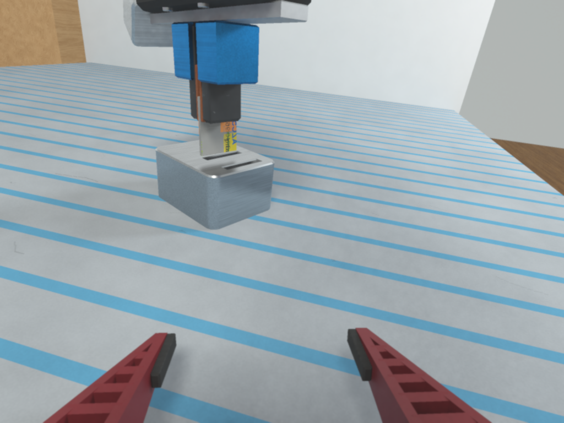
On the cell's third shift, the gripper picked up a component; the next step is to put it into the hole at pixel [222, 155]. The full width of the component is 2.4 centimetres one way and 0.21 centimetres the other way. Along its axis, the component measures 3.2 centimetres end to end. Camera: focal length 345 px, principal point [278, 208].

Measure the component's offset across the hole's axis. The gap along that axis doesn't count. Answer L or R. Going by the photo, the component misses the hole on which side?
L

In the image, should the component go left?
No

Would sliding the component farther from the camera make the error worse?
No

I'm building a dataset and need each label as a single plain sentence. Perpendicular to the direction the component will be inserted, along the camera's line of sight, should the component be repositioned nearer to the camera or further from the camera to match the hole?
It should be repositioned further from the camera.

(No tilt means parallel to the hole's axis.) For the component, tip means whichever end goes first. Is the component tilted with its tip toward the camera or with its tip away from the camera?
It's tilted 3° with its tip toward the camera.

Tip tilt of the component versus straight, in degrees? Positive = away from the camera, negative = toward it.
-3°
